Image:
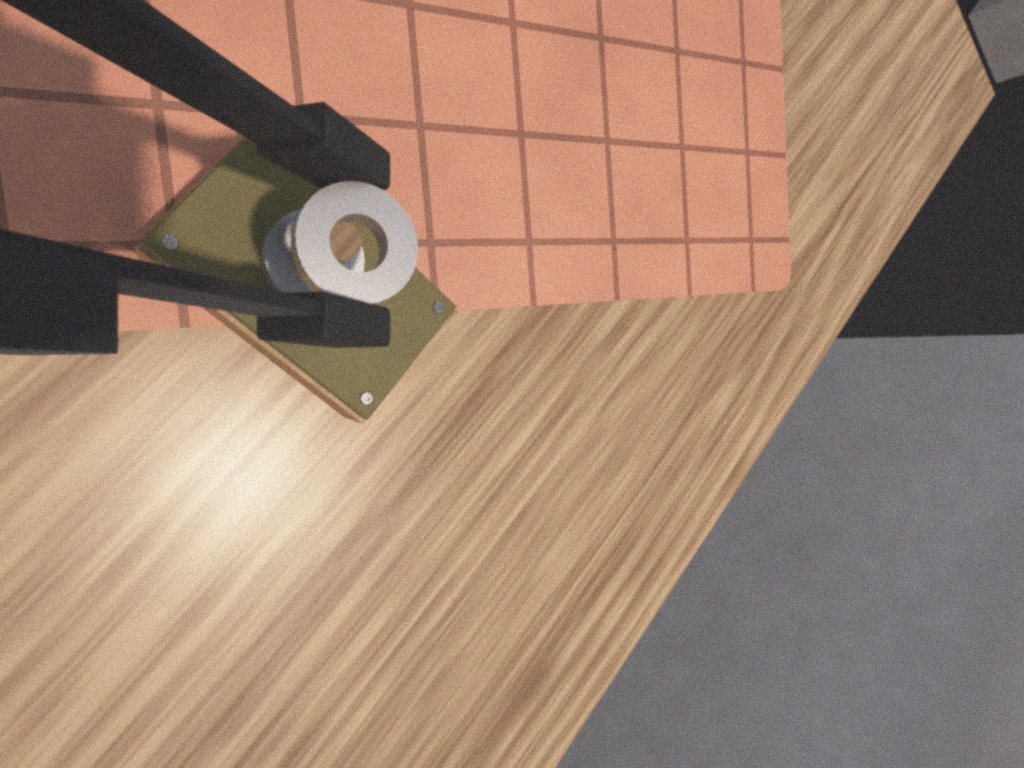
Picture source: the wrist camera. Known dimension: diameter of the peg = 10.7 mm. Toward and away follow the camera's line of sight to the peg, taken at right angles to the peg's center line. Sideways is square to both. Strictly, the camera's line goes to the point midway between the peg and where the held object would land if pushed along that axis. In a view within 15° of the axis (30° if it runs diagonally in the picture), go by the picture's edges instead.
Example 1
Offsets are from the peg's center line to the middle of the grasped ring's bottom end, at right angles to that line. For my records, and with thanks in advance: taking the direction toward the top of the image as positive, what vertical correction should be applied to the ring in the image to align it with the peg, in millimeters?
+3.1 mm
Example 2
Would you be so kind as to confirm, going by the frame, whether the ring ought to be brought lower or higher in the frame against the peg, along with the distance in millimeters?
Higher, 3.1 mm
